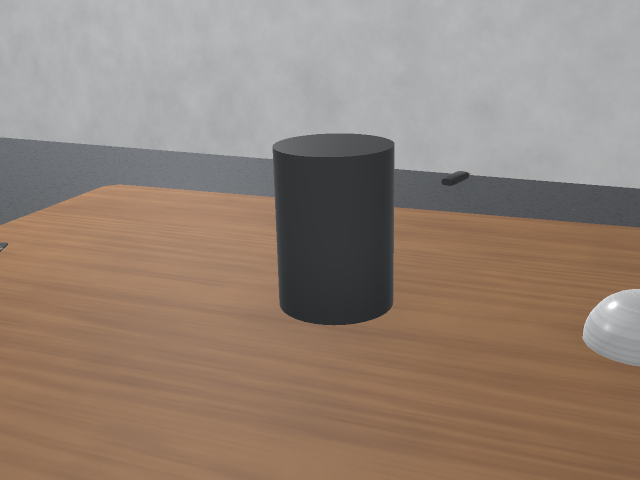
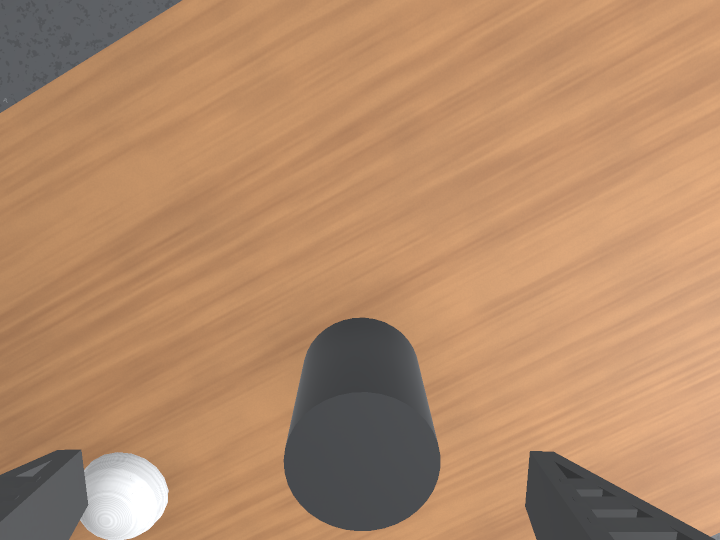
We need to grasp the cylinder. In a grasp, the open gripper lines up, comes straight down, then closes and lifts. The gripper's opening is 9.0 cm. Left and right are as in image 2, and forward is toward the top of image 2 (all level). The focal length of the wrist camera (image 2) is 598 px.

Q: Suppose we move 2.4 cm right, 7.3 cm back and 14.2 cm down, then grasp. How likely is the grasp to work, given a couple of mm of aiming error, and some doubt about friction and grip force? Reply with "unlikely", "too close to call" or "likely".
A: likely

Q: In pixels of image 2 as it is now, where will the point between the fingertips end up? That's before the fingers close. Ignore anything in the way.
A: (387, 437)

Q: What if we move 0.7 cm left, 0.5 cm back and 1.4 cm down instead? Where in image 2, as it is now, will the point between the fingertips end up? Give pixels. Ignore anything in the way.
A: (281, 462)

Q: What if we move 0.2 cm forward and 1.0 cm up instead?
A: (302, 497)

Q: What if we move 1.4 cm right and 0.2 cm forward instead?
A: (377, 471)
